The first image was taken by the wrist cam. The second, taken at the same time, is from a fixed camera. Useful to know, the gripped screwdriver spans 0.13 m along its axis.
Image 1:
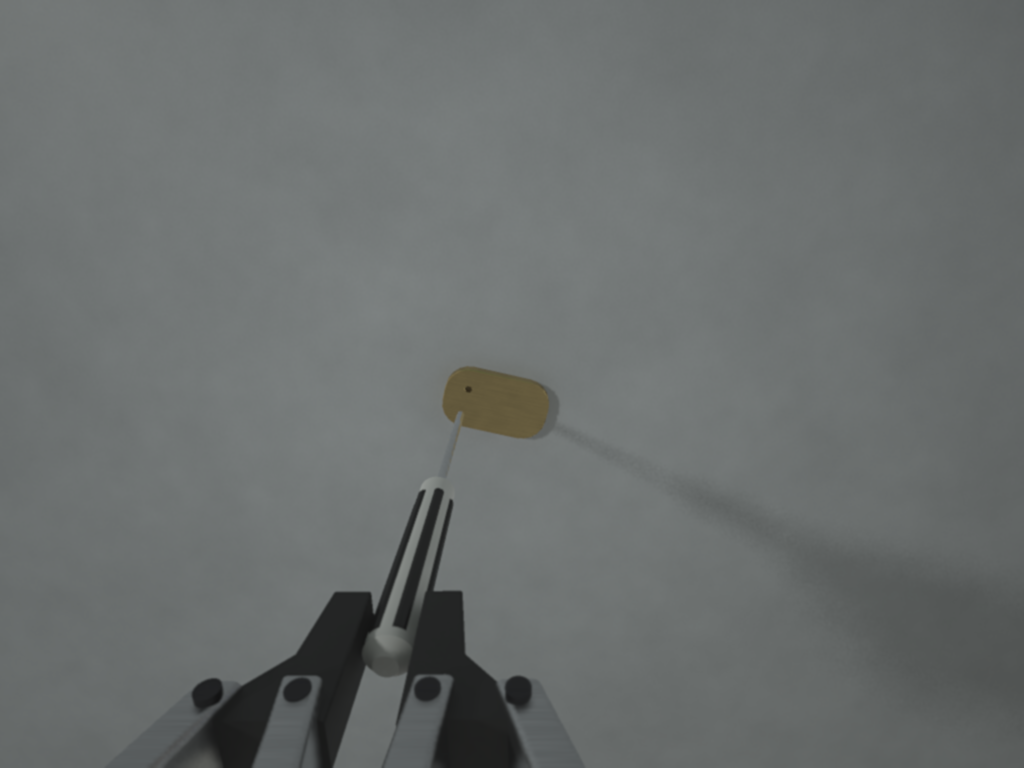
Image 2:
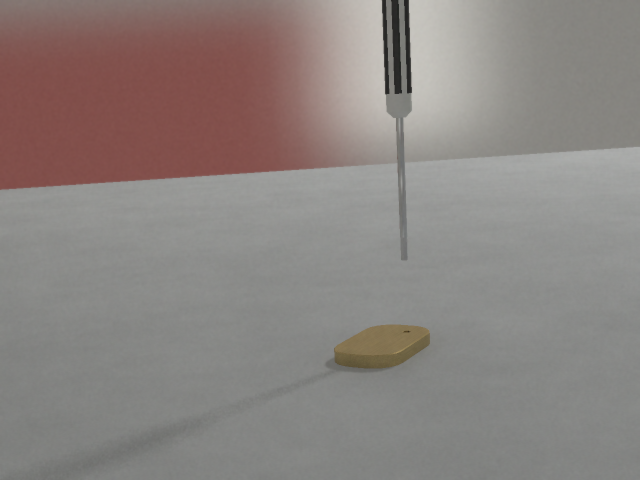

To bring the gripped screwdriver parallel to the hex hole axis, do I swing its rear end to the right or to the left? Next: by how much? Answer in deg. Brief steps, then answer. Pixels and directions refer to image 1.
Leading end at (460, 414)
50 mm back along its center line: (443, 470)
If it were straight, that would be at (446, 471)
The difference has a component of 2.8 px to the left
At about 2.99 px/mm, that's 2.8 / 2.99 = 0.9 mm
Its rear end leans asin(0.9 / 50) = 1° that way, so its leading end points to the right
So: right, 1°

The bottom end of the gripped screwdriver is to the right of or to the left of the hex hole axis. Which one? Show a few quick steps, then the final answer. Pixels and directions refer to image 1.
Leading end at (460, 414), hex hole at (468, 389)
Gap along the axis ≈ 31.4 mm
Pushed straight in, it lands at (466, 388)
Its miss has a component of 1.6 px to the left
Scale that way ≈ 2.1 px/mm
Offset = 1.6 / 2.1 = 0.8 mm
So: left

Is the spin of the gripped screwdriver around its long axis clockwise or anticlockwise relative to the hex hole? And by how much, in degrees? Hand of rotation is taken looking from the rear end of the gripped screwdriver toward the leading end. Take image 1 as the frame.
Hard to tell from this view: probably between 8° anticlockwise and 44° anticlockwise. A closer look or another angle would help.
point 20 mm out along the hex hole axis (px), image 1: (464, 405)
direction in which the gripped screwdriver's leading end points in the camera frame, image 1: [0.02, -0.33, 0.94]
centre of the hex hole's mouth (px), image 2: (406, 331)
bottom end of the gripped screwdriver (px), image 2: (404, 260)
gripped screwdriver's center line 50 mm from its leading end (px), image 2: (400, 143)
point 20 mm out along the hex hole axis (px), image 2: (404, 286)
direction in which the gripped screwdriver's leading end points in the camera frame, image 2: [0.05, 0.99, 0.14]
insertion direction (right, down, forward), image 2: [0.05, 0.99, 0.16]
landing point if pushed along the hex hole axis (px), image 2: (407, 331)

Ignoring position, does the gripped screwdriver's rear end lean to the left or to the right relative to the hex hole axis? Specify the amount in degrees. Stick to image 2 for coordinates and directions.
0°

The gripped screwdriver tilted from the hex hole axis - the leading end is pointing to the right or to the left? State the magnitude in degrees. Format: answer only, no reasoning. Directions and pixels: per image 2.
0°
